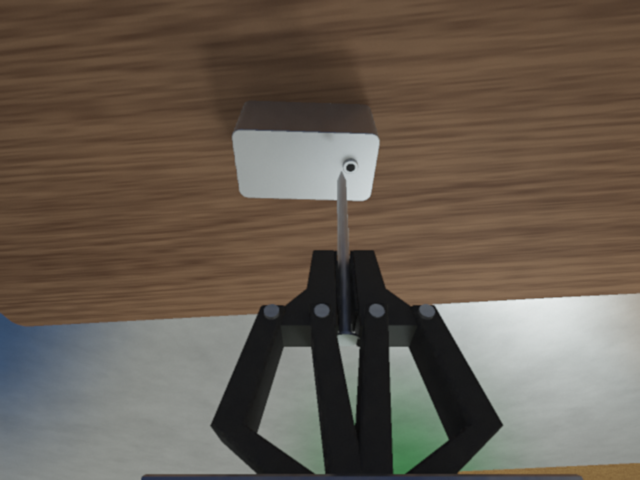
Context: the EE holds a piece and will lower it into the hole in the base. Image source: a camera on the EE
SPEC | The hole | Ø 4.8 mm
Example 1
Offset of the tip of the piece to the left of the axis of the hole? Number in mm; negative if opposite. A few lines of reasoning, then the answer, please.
Tip at (341, 171), hole at (350, 167)
Gap along the axis ≈ 9.4 mm
Pushed straight in, it lands at (340, 161)
Its miss has a component of 9.4 px to the left
Scale that way ≈ 2.08 px/mm
Offset = 9.4 / 2.08 = 4.5 mm
So: +4.5
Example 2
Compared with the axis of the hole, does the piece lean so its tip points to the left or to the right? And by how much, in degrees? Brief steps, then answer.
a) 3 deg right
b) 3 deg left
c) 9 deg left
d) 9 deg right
Tip at (341, 171)
50 mm back along its center line: (343, 261)
If it were straight, that would be at (349, 246)
The difference has a component of 7.6 px to the left
At about 2.75 px/mm, that's 7.6 / 2.75 = 2.8 mm
Its back end leans asin(2.8 / 50) = 3° that way, so its tip points to the right
So: a
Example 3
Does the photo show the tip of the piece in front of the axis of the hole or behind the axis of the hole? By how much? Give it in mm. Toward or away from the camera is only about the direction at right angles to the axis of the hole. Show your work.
Tip at (341, 171), hole at (350, 167)
Gap along the axis ≈ 9.4 mm
Pushed straight in, it lands at (340, 161)
Its miss has a component of 7.9 px toward the viewer
Scale that way ≈ 1.83 px/mm
Offset = 7.9 / 1.83 = 4.3 mm
So: in front, 4.3 mm
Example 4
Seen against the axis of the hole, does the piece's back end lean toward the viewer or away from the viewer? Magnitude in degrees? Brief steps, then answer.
If it were straight, the piece would be seen about 32° from end-on
It's seen about 41° from end-on
Its back end leans 41 - 32 = 9° away from the viewer, so its tip points toward the viewer
So: away, 9 deg
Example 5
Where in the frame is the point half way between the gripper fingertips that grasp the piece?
(342, 262)
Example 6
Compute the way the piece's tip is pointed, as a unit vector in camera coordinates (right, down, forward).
[0.03, -0.80, 0.60]
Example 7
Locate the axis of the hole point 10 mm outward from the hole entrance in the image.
(352, 178)
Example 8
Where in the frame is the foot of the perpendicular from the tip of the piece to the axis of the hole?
(352, 178)
